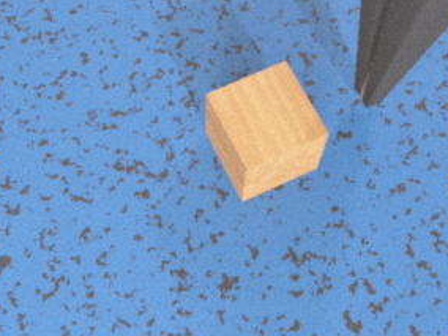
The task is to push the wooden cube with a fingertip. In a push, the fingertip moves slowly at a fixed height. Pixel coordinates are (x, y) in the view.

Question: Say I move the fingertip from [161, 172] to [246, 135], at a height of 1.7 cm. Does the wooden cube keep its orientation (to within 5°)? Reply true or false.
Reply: true
